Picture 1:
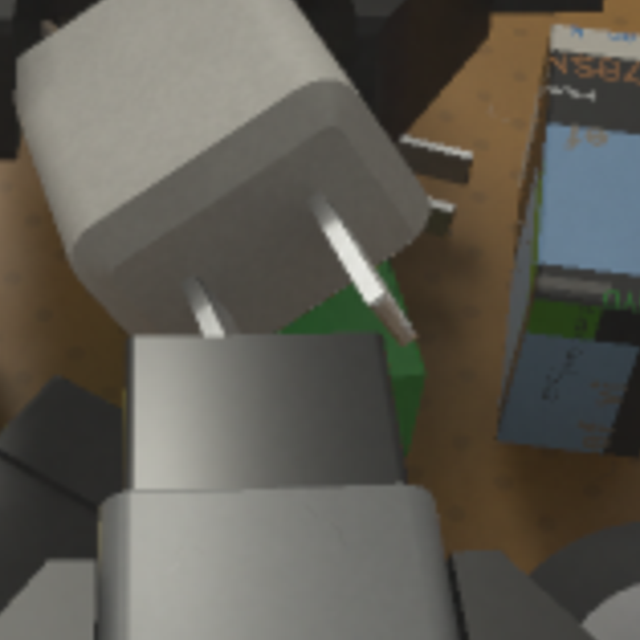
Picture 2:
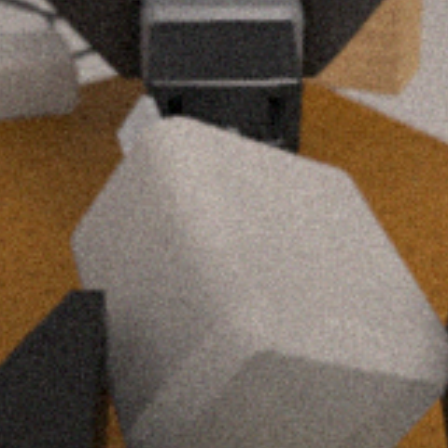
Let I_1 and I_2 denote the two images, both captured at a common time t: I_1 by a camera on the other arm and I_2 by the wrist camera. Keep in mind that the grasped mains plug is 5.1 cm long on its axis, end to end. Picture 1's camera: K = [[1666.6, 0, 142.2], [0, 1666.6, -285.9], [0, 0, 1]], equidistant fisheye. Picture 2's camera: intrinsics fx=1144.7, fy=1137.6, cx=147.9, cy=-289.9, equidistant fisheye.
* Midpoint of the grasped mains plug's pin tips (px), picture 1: [326, 368]
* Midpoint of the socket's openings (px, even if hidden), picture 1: [251, 386]
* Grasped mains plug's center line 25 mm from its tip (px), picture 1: [233, 193]
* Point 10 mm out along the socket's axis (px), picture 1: [245, 302]
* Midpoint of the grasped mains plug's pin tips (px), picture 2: [177, 130]
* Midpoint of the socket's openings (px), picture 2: [225, 120]
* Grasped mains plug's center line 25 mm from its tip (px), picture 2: [232, 257]
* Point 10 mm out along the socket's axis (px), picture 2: [227, 165]
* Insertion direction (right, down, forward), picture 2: [0.03, -0.22, 0.98]
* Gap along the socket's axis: 2.0 mm
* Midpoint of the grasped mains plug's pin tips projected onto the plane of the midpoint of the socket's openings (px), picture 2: [177, 121]
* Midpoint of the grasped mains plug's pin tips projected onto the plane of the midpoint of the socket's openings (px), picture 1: [329, 385]

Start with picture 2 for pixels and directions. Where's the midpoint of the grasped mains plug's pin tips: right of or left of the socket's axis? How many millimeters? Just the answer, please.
6.0 mm left

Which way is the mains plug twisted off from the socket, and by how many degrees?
Clockwise, 31°

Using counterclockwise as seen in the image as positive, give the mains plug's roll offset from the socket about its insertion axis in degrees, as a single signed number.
-31

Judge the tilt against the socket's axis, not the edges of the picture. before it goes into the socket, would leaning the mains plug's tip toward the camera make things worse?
yes

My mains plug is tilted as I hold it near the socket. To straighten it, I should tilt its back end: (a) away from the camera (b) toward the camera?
b

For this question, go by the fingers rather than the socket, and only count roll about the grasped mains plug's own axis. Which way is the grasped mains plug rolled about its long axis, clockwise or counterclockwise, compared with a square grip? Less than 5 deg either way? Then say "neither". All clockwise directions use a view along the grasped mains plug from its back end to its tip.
Clockwise

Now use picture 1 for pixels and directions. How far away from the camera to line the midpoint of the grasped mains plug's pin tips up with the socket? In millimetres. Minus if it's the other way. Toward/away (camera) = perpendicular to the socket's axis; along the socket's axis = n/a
-0.9
